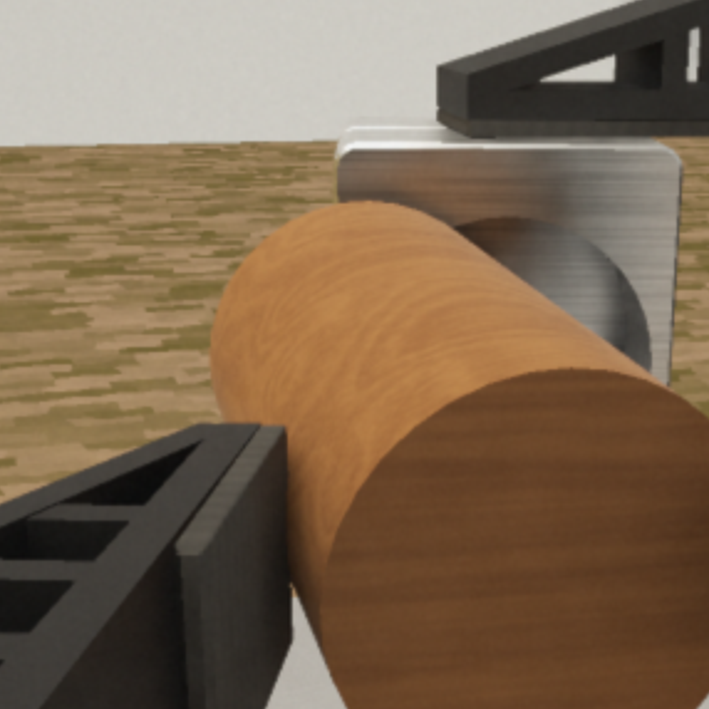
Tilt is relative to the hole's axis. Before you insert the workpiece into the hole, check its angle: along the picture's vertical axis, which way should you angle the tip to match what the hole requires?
Down
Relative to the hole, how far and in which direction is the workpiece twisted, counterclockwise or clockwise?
It's twisted 2.6° clockwise.
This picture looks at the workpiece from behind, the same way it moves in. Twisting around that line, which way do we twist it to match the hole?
Counterclockwise.
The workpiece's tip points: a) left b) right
a
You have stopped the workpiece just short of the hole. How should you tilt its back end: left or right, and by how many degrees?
Left, 12.2°
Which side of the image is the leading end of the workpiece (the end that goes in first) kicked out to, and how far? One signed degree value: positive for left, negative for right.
12.2°
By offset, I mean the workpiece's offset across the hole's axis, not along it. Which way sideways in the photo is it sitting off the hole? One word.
left
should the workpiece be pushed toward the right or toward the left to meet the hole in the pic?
toward the right
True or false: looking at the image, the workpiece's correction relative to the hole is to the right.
True
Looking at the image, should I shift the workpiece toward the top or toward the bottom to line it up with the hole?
Shift it toward the bottom of the image.
